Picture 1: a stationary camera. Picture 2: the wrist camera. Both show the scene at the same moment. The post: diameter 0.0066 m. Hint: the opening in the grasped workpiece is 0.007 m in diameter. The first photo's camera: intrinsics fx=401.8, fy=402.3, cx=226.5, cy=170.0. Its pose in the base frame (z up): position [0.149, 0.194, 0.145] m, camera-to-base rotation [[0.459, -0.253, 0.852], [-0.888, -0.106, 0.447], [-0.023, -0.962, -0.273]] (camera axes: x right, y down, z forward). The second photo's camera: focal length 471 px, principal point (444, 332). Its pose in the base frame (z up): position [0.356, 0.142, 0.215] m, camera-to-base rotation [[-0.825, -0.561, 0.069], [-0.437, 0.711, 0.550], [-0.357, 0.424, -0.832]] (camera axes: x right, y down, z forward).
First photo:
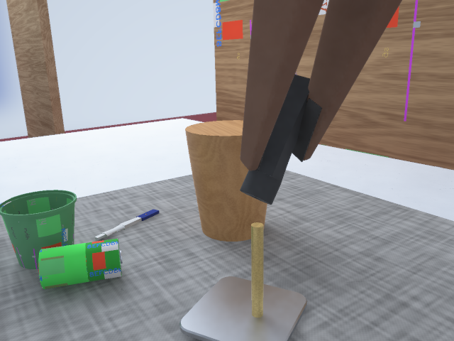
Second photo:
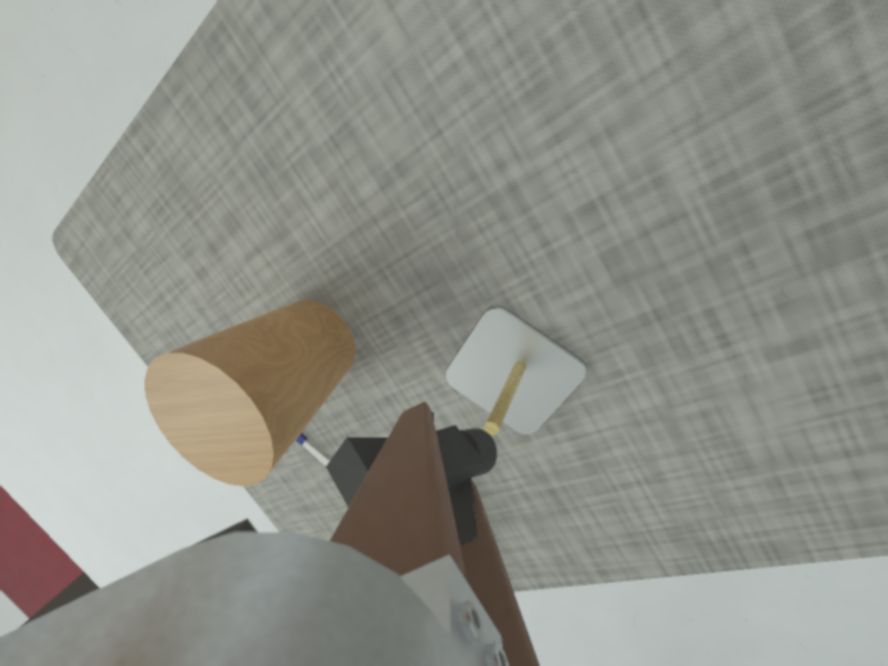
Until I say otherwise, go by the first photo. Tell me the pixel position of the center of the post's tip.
(257, 224)
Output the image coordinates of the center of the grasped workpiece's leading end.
(255, 197)
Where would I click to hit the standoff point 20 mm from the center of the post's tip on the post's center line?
(257, 189)
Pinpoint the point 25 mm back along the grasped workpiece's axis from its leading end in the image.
(274, 154)
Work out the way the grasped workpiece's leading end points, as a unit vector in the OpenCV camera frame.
[-0.42, 0.91, -0.09]
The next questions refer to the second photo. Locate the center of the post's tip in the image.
(491, 428)
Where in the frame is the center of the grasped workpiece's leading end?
(477, 451)
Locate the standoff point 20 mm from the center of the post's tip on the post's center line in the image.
(477, 459)
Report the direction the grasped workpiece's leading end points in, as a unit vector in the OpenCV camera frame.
[0.60, 0.09, 0.79]
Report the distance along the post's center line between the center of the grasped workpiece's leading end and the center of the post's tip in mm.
14.8 mm
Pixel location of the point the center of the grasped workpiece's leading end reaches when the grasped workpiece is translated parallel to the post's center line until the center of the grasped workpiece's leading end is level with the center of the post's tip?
(488, 429)
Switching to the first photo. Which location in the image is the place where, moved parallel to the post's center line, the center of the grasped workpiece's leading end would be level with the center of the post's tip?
(255, 223)
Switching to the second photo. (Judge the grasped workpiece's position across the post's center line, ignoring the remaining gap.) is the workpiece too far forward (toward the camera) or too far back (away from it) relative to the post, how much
too far back, 1.1 mm
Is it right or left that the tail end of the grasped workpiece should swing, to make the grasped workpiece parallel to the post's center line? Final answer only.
right
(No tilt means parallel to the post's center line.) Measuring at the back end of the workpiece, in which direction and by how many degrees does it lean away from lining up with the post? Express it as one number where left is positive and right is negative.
+26°
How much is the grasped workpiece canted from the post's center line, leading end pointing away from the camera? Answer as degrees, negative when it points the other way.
21
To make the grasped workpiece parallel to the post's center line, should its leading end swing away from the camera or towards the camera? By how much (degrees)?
21° towards
